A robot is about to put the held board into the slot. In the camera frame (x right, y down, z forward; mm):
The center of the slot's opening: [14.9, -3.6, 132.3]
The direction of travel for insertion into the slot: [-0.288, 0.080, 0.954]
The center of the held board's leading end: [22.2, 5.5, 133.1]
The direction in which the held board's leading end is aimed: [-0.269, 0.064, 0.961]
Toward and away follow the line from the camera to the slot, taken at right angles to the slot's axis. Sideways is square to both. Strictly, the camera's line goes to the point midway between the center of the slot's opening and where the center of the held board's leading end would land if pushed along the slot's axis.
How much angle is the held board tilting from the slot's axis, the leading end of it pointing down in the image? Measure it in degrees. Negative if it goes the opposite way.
-1
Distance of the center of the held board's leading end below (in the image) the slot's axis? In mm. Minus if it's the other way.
10.2
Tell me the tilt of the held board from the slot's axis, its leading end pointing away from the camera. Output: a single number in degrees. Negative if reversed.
1
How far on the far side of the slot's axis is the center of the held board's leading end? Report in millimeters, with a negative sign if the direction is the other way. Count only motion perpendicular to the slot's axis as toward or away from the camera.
5.8
